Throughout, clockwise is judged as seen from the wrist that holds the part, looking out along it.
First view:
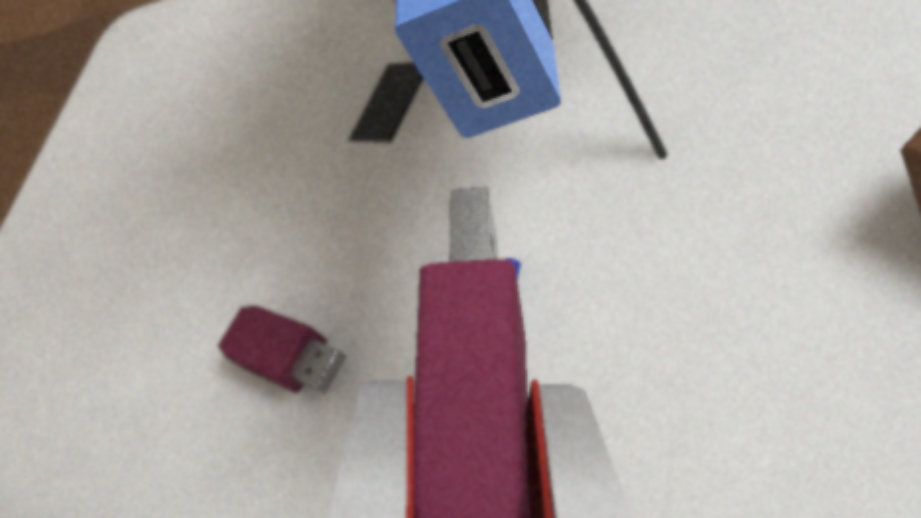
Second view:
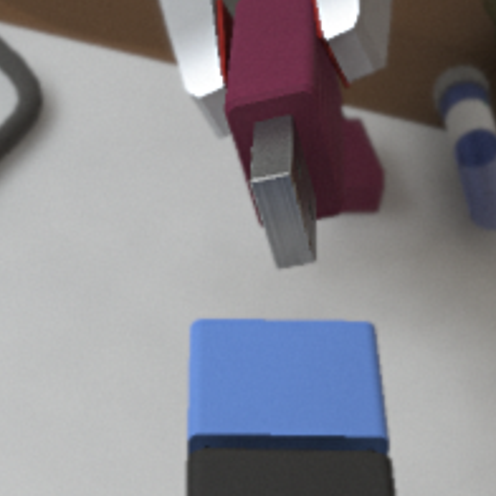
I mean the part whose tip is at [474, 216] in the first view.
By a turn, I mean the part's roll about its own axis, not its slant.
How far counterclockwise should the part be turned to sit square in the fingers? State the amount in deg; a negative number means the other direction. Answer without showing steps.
-11
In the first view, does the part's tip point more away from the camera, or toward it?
Away
